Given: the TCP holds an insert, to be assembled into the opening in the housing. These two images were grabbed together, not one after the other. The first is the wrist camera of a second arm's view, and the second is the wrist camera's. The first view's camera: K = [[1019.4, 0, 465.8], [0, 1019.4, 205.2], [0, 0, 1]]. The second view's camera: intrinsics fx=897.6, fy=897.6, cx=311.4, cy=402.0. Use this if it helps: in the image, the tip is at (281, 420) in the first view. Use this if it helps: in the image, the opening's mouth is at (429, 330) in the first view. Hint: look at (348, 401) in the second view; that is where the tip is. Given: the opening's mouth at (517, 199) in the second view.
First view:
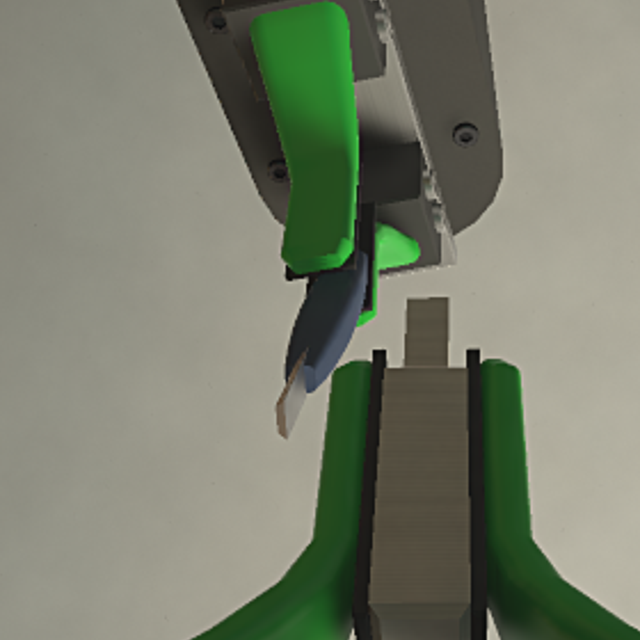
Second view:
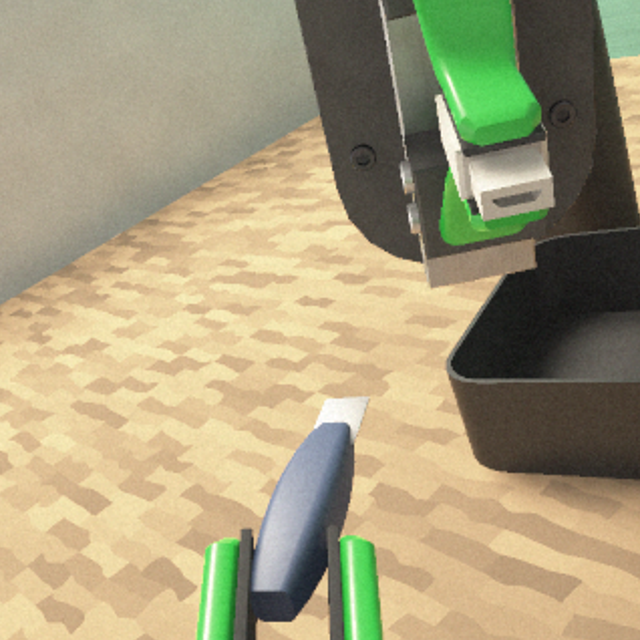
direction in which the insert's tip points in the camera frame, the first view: [-0.13, 0.45, -0.88]
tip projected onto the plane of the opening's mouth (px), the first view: (269, 489)
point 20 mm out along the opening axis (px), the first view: (431, 198)
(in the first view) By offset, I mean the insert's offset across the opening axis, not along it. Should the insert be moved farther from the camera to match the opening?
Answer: No
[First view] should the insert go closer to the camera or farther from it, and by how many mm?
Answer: closer to the camera, 27 mm
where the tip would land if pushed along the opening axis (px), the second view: (345, 358)
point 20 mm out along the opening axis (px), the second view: (554, 283)
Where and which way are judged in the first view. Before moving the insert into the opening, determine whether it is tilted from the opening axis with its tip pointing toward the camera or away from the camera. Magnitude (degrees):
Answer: toward, 11 deg
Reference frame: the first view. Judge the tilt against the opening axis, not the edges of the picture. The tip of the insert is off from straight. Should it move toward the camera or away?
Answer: away
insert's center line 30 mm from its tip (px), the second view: (290, 557)
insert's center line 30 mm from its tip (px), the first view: (342, 286)
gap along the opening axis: 10 mm
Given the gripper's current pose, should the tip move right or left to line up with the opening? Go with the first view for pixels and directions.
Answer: right
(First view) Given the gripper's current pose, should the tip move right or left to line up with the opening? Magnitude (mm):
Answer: right, 14 mm
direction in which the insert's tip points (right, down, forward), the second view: [0.22, -0.51, 0.83]
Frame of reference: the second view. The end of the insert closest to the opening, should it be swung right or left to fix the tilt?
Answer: It should be swung left.
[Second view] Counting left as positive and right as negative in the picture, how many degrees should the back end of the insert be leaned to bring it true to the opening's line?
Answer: -11°
